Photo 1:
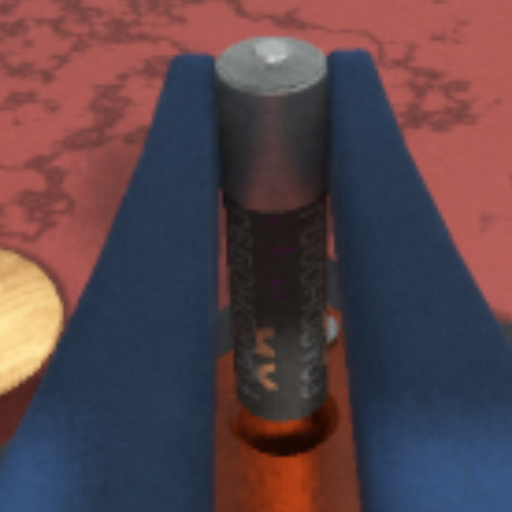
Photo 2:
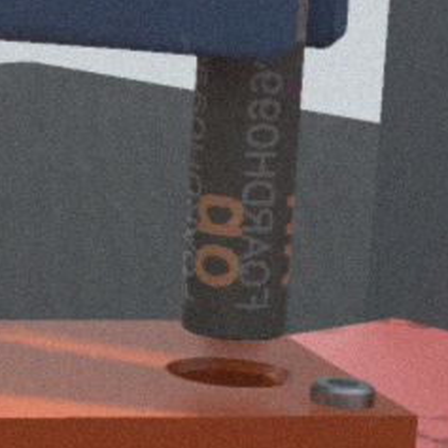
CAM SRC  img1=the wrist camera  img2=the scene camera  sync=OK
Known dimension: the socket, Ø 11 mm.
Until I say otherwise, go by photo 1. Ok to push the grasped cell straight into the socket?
Yes. It's lined up and straight, so guide it straight in.
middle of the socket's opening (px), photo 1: [283, 415]
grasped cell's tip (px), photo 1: [282, 390]
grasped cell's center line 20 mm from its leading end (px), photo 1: [277, 258]
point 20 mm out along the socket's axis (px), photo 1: [278, 287]
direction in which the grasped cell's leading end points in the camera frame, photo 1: [0.00, 0.86, 0.52]
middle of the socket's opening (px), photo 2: [230, 372]
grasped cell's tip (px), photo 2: [232, 331]
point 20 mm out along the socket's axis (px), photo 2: [243, 178]
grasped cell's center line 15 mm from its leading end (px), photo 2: [242, 185]
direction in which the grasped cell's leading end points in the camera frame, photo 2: [-0.04, 0.99, 0.15]
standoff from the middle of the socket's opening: 4.3 mm
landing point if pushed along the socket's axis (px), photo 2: [229, 372]
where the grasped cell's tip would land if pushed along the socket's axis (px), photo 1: [283, 415]
